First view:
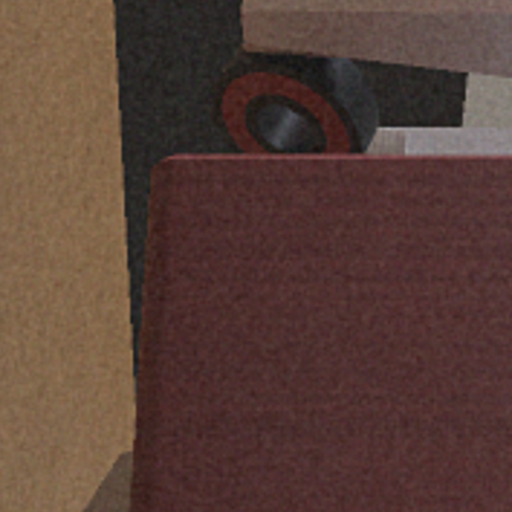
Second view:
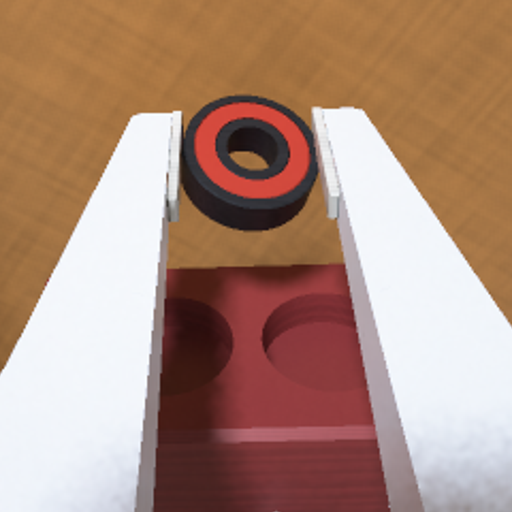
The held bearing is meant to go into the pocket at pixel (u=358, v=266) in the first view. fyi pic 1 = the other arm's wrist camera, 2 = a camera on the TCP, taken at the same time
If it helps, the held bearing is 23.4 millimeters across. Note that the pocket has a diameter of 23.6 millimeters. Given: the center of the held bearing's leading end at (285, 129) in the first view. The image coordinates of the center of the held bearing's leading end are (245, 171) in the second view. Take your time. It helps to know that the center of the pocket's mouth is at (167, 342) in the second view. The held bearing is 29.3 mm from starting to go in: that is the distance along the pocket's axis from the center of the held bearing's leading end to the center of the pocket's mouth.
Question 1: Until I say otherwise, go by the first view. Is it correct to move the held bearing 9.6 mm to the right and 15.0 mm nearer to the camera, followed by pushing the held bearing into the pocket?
No. Swing the held bearing's rear end 23° to the left and 11° nearer to the camera, pivoting on its leading end. Then make that move, and push it straight in.

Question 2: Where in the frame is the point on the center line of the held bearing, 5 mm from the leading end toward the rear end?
(298, 106)

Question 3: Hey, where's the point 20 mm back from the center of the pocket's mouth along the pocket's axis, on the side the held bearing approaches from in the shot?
(356, 124)

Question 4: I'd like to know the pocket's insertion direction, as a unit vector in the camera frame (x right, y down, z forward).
[0.00, 0.93, -0.36]

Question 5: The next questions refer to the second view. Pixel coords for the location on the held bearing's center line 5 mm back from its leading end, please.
(250, 155)

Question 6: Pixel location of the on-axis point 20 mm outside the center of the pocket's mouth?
(160, 252)

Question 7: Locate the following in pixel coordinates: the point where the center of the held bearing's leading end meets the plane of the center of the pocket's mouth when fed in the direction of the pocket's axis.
(249, 303)

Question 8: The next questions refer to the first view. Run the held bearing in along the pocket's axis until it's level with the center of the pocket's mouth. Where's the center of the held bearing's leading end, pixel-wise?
(282, 317)
